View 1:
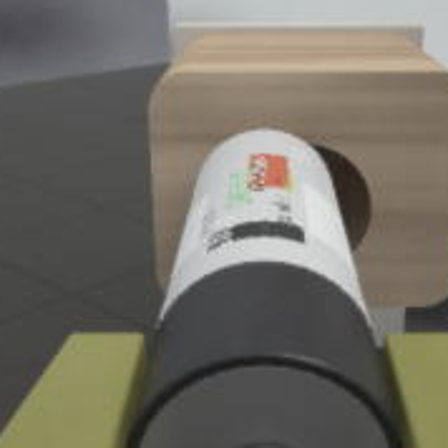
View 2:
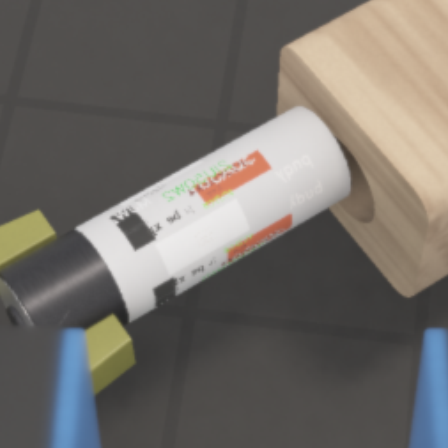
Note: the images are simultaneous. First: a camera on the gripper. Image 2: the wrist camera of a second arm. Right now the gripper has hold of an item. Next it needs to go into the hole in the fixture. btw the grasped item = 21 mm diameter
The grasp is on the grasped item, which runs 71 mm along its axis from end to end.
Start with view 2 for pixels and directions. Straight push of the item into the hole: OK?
Not yet. Move the item 6.6 mm down in the image. Then slide it straight in.
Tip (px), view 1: (264, 196)
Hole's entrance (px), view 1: (303, 210)
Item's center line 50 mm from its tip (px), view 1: (264, 351)
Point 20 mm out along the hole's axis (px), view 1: (309, 258)
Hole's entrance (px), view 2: (343, 176)
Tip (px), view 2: (321, 151)
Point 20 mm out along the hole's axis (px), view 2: (262, 223)
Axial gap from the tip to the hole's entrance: 1.2 mm
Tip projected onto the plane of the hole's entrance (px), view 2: (326, 148)
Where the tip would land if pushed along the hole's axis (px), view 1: (264, 194)
